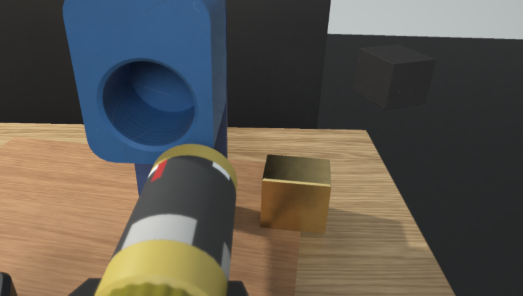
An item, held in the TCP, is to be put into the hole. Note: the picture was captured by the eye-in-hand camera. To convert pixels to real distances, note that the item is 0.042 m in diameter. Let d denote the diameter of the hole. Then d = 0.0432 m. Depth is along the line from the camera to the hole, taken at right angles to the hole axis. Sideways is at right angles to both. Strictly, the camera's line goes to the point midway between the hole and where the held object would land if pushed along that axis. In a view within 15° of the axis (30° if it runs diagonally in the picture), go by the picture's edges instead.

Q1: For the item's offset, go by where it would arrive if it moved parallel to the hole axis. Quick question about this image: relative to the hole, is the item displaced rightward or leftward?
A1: It's displaced rightward.

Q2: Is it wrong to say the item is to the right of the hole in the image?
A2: No

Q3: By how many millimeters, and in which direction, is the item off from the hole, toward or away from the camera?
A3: 22.5 mm away from the camera

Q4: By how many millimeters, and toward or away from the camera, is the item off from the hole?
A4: 22.5 mm away from the camera.

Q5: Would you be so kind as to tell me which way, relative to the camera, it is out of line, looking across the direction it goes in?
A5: Away from the camera

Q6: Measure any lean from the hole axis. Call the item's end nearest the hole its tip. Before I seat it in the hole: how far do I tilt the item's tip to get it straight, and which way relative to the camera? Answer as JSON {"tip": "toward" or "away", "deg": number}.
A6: {"tip": "toward", "deg": 2}

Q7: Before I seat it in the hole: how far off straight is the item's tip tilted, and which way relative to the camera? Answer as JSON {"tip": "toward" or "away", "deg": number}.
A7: {"tip": "away", "deg": 2}

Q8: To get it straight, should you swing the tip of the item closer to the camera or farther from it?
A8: closer
